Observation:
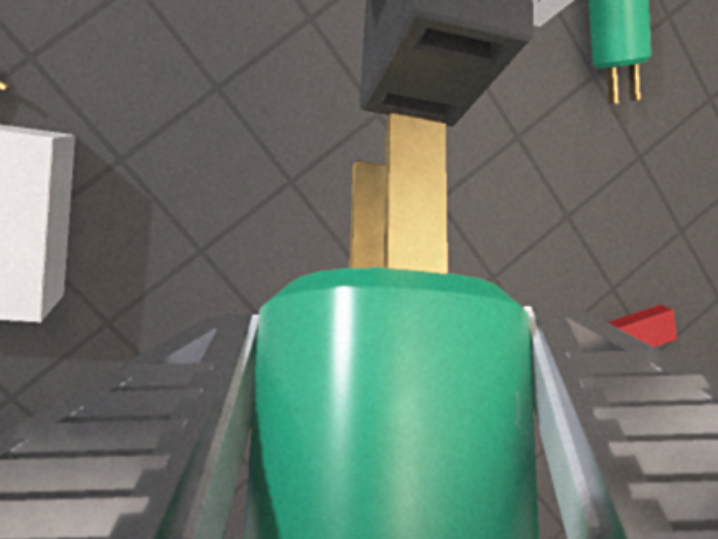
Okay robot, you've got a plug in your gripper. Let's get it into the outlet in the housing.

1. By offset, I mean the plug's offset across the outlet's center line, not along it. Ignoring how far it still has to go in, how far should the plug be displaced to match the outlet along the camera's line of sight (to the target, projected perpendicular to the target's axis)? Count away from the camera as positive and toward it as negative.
-9.6 mm

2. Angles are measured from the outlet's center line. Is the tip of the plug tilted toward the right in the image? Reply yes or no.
no

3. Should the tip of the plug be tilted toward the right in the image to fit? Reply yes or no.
yes

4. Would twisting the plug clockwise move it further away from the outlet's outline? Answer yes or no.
Yes

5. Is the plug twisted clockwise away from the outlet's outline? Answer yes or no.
Yes

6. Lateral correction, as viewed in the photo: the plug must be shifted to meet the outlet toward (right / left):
Right

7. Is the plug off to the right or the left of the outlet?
It's off to the left.

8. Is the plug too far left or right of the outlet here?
left

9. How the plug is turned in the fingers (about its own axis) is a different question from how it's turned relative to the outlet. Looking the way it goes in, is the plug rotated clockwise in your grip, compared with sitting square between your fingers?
Yes

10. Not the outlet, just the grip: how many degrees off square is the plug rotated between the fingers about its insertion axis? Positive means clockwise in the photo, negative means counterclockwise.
21°

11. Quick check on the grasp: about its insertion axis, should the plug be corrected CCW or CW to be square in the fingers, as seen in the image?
CCW
